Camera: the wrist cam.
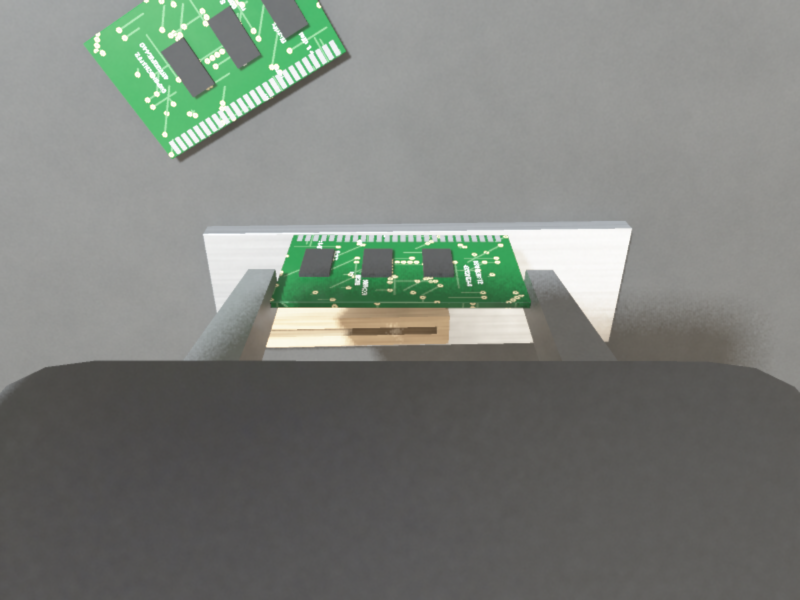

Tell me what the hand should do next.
Shift the grasped circuit board 15 mm left and 35 mm away from the camera. Then slide it straight in.
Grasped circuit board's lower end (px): [400, 237]
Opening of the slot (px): [343, 332]
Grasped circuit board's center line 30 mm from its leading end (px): [400, 297]
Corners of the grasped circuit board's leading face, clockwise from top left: [296, 234], [504, 234], [504, 240], [297, 240]
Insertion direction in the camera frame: [-0.03, -0.50, 0.86]
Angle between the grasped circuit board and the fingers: 0°
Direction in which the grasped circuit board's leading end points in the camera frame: [0.00, -0.52, 0.85]
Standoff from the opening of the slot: 9 mm
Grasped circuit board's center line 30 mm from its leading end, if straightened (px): [405, 295]
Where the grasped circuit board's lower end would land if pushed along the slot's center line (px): [399, 224]
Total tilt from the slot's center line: 2°
